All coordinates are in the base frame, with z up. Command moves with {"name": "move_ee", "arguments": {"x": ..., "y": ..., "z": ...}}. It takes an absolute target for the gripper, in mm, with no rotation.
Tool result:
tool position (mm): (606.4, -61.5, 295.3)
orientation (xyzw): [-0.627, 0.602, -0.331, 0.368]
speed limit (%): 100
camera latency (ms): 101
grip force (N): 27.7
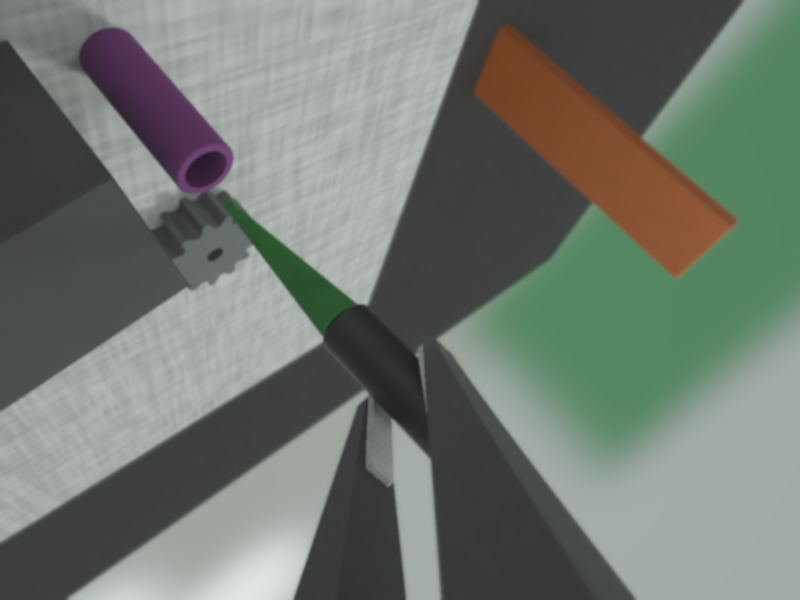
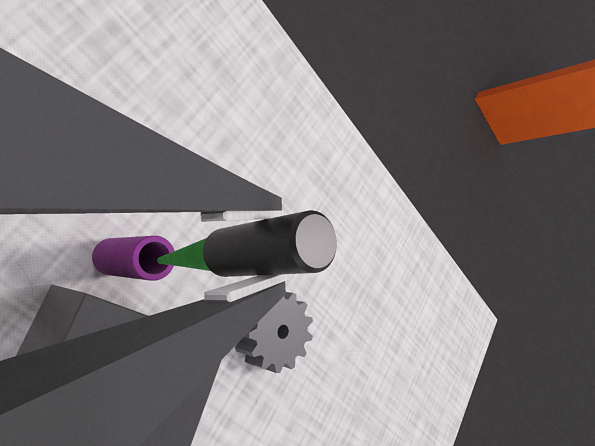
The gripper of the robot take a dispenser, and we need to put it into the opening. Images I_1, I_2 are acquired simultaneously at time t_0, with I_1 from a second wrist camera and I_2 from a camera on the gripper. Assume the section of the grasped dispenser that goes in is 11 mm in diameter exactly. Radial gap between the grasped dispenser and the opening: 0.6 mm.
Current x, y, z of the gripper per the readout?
(606.4, -61.5, 295.3)
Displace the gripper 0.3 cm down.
{"name": "move_ee", "arguments": {"x": 606.4, "y": -61.5, "z": 292.3}}
